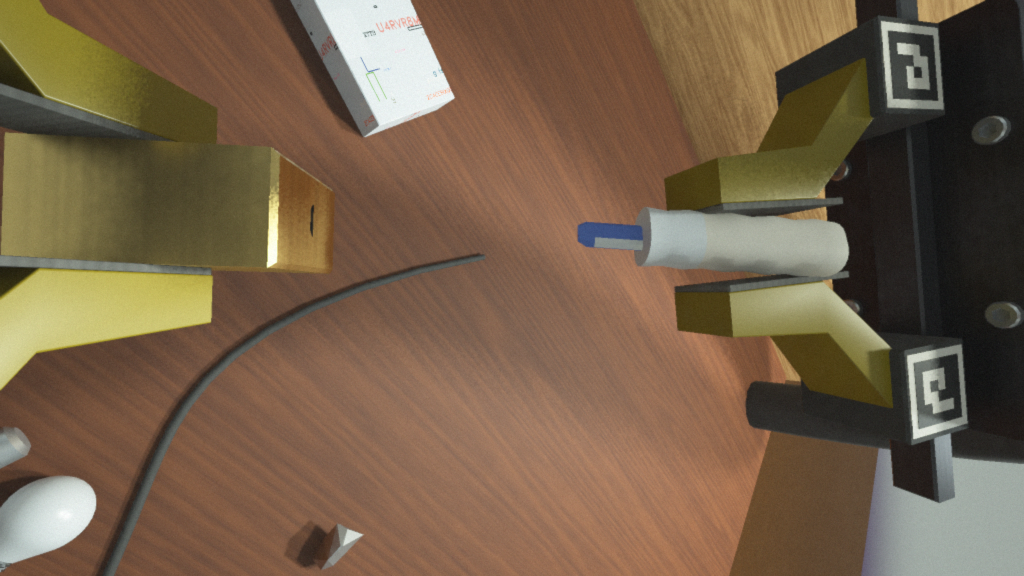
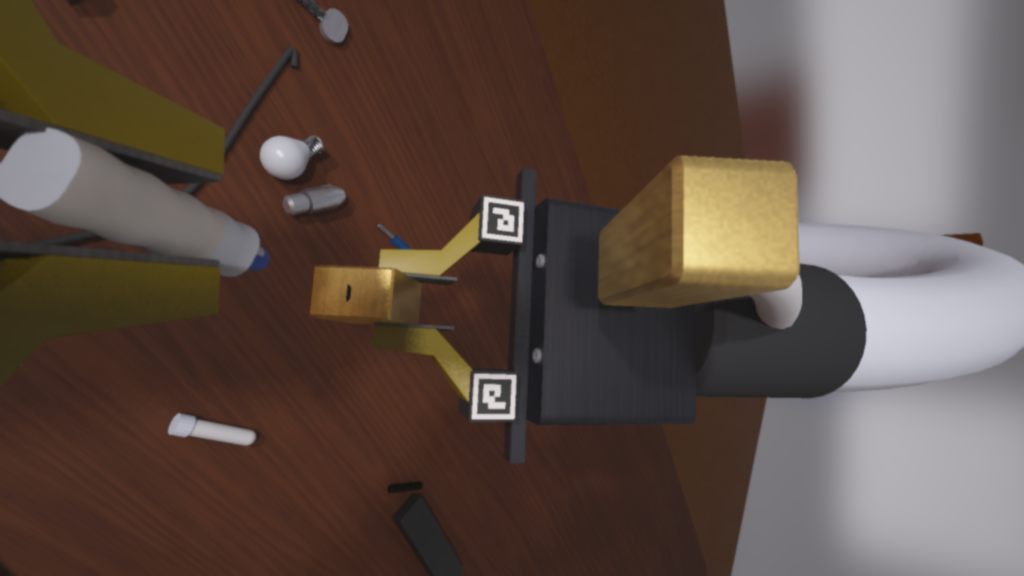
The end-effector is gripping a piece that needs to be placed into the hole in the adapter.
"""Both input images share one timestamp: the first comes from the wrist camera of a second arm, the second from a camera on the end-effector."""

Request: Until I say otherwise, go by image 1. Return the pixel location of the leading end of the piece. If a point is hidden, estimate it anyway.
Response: (577, 232)
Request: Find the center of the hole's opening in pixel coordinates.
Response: (311, 220)
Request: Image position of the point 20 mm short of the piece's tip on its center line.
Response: (692, 240)
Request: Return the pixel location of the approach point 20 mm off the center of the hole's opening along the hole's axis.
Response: (433, 225)
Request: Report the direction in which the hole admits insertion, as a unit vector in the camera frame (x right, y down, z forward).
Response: [-1.00, -0.03, -0.09]
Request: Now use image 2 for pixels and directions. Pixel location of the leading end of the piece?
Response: (266, 263)
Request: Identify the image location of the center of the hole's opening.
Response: (348, 292)
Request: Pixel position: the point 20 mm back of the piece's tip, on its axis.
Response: (198, 234)
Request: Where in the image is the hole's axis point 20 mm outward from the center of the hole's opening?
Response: (317, 283)
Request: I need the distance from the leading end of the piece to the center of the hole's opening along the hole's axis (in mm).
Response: 44.6
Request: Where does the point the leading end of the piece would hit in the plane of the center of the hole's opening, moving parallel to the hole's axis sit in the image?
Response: (353, 291)
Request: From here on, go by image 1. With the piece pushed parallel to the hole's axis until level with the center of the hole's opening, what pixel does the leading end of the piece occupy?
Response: (308, 221)
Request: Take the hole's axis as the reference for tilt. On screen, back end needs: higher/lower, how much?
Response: Higher, 2°
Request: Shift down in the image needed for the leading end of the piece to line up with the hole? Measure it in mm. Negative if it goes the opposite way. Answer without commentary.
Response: -0.3
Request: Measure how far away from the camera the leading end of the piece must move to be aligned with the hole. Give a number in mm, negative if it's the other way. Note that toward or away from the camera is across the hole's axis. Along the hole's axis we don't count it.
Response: +1.5
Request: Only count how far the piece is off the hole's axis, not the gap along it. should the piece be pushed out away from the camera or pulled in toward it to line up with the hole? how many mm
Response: pushed out away from the camera, 1.5 mm
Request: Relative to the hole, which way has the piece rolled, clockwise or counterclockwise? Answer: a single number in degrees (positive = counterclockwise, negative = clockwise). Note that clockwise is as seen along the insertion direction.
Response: -20
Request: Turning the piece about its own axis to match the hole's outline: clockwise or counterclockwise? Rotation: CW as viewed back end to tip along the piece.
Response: counterclockwise
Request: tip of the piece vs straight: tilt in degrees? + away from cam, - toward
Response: +3°
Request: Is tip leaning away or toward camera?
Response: away
